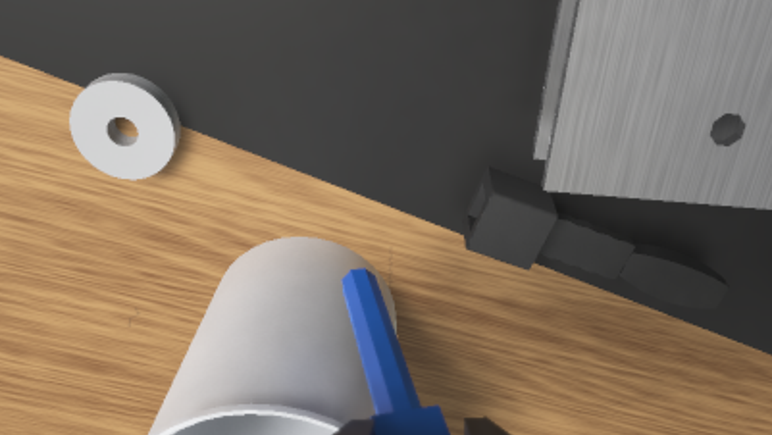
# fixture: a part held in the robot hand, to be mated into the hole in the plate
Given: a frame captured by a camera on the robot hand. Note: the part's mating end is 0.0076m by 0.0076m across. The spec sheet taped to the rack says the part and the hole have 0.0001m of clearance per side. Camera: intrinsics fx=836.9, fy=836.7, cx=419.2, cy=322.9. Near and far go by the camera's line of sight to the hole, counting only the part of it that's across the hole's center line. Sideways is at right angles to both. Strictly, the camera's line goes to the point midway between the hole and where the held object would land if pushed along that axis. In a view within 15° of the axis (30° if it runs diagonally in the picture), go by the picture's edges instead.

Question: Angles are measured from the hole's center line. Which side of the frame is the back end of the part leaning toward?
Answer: Right
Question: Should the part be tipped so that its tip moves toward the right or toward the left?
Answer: Its tip should move toward the right.
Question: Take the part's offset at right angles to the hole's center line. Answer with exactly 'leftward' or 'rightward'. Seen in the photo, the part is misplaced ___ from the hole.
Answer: leftward
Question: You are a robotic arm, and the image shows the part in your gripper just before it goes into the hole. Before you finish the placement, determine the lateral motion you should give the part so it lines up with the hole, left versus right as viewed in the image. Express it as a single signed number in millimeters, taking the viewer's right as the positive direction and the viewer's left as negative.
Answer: +90.4 mm
